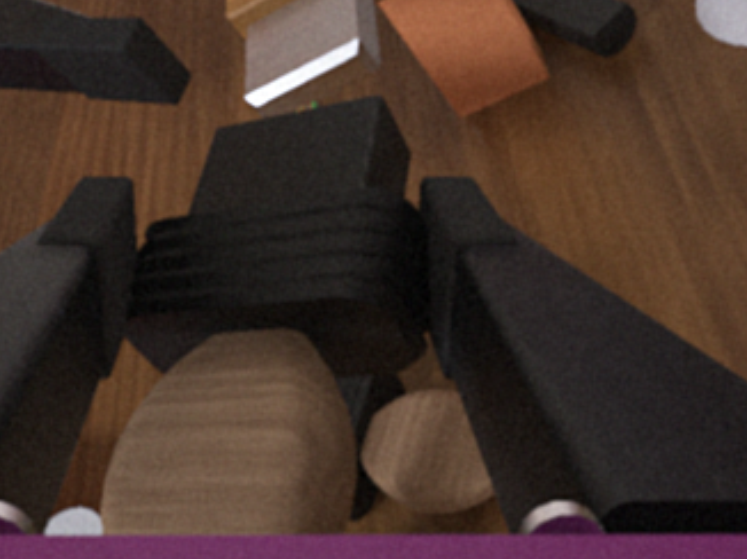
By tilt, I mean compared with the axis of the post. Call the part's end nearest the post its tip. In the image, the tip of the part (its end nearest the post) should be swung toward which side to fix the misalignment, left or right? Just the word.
left
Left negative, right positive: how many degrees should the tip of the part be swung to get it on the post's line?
-12°
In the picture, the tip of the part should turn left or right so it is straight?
left
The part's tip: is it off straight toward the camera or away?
Toward, by 2°.
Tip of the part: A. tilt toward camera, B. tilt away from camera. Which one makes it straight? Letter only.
B
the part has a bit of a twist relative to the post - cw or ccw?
cw
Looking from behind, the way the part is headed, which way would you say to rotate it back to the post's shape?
Counterclockwise.
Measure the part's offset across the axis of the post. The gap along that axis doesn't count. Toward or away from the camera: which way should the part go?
Away from the camera
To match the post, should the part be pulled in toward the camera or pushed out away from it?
Pushed out
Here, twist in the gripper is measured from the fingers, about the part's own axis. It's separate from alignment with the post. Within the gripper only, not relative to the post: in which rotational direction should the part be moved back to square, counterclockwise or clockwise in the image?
Clockwise
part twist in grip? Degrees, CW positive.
-26°
